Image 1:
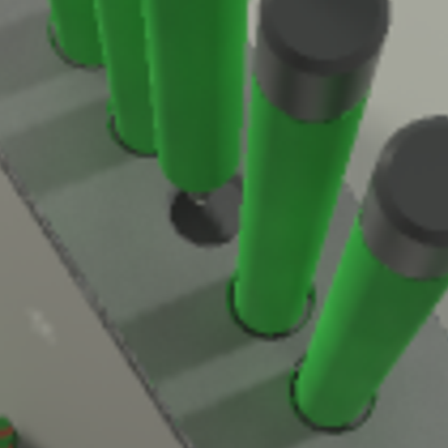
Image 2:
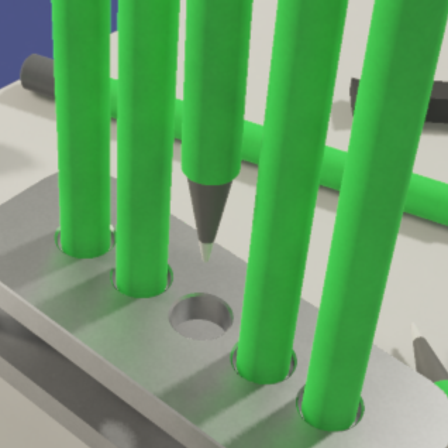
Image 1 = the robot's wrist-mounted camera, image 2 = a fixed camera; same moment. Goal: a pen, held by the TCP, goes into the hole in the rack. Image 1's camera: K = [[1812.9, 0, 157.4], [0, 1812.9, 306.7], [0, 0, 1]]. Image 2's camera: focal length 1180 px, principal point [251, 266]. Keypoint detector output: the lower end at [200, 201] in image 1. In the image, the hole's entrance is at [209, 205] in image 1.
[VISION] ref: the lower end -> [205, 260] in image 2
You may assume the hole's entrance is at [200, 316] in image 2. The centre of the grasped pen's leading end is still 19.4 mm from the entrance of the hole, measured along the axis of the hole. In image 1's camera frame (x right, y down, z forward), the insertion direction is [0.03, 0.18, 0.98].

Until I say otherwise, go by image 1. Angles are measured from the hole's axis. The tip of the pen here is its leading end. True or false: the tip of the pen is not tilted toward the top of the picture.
True
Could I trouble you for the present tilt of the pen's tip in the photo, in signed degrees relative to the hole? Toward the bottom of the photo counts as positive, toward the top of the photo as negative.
+3°
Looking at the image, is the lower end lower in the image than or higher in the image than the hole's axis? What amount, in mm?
lower, 4.1 mm
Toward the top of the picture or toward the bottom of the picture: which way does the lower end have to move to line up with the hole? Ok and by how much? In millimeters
up, 4.1 mm
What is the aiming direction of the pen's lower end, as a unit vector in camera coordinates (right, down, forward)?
[0.03, 0.22, 0.97]
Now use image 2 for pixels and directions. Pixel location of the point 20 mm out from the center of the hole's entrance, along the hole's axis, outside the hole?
[206, 242]
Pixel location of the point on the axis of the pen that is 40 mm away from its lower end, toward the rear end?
[215, 76]
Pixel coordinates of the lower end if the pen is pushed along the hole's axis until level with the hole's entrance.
[199, 331]
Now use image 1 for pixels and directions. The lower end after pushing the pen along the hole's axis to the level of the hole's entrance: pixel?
[200, 232]
